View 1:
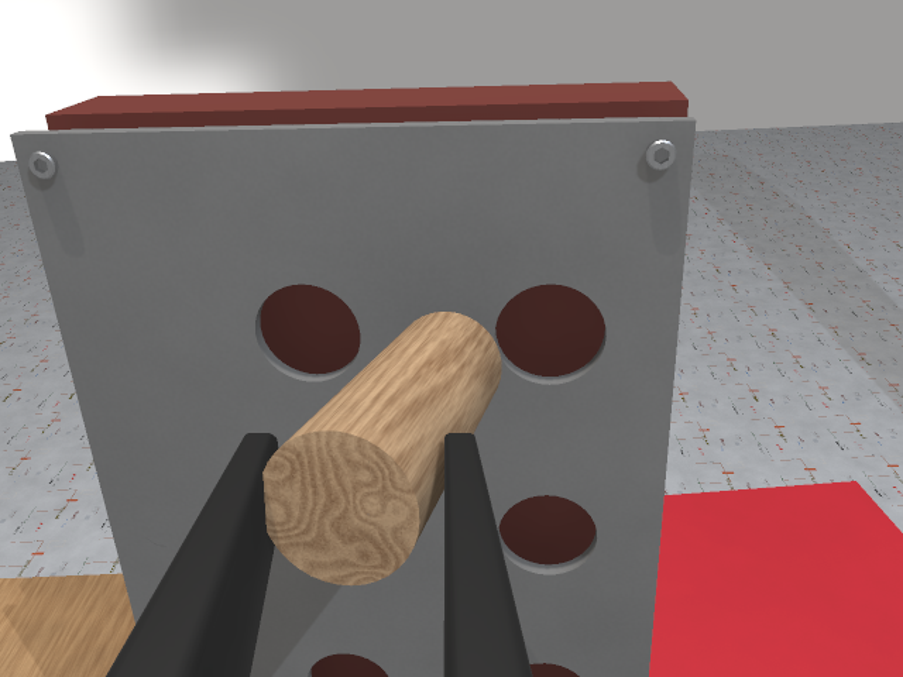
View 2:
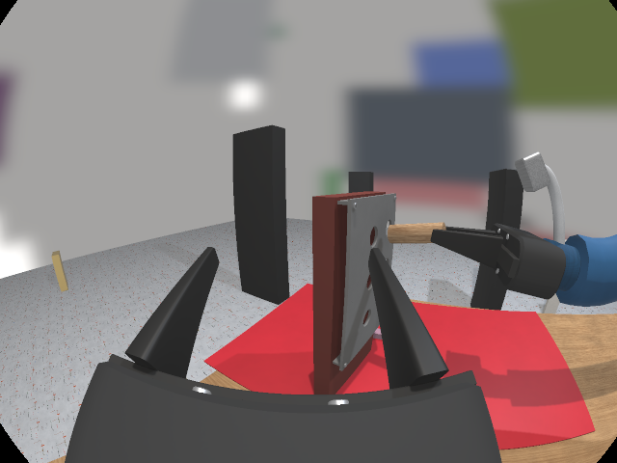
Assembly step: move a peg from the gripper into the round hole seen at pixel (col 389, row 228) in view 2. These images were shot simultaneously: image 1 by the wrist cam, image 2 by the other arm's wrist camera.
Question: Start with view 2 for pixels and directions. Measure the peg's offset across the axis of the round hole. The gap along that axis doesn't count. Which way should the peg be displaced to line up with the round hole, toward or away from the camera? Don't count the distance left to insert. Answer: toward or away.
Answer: away
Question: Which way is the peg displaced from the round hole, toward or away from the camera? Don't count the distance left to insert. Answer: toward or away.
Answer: toward
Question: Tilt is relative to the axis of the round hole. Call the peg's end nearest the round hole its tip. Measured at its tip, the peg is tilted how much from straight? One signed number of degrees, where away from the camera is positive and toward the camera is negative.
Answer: +9°
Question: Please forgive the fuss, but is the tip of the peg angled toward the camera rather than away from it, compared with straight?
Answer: No
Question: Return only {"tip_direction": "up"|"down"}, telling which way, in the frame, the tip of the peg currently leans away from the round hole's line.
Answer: {"tip_direction": "down"}
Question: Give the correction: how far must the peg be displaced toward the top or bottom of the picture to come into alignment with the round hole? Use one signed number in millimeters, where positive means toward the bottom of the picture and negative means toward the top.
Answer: -5.8 mm
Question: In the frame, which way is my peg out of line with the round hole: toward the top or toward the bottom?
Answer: bottom
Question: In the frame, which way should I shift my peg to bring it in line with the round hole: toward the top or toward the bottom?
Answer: top
